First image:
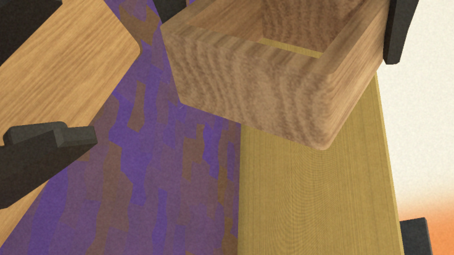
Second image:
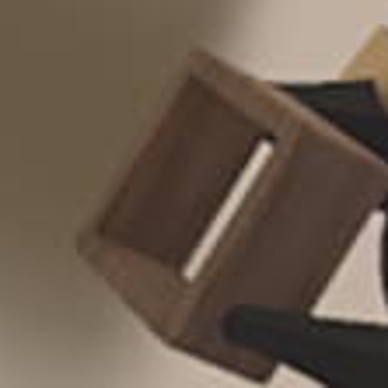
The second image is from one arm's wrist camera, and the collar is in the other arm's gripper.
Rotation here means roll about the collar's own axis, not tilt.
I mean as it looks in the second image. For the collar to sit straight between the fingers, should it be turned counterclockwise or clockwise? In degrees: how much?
28° clockwise

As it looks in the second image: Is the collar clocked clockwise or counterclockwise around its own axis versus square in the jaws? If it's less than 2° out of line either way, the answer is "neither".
counterclockwise
